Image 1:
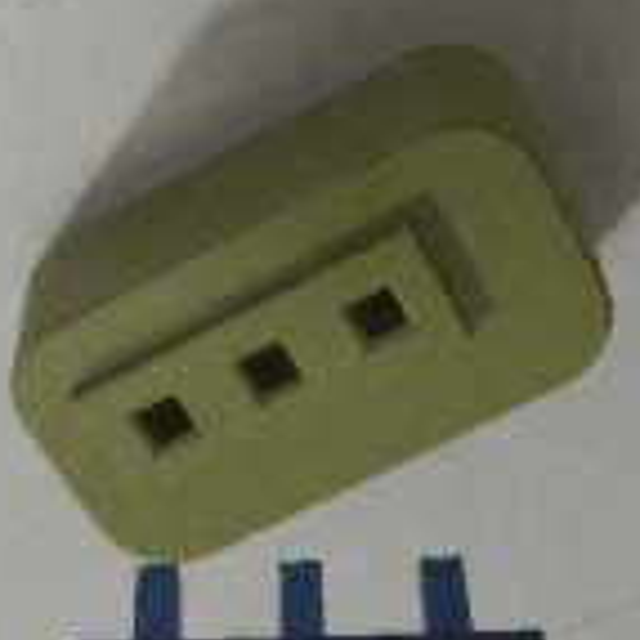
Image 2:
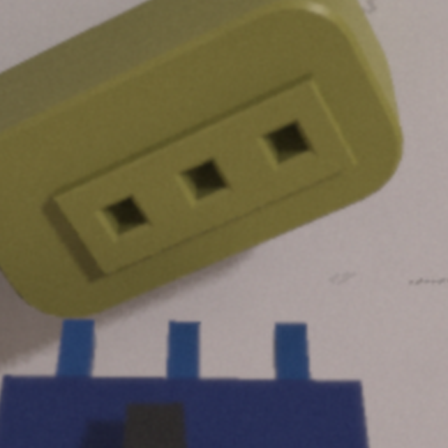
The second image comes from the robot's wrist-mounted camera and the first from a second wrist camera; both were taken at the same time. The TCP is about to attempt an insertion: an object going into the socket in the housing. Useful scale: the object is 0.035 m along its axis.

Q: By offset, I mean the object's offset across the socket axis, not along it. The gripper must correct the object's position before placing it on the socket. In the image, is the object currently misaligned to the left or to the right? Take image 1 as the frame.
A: To the right
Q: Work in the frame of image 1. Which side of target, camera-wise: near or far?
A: Far.
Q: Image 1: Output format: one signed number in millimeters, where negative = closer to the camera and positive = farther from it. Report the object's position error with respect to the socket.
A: 0.8
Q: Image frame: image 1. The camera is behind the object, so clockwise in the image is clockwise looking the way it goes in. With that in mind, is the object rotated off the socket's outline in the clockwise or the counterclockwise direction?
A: It's rotated off in the clockwise direction.
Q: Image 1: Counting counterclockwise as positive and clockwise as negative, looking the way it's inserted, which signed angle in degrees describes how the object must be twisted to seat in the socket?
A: 28°
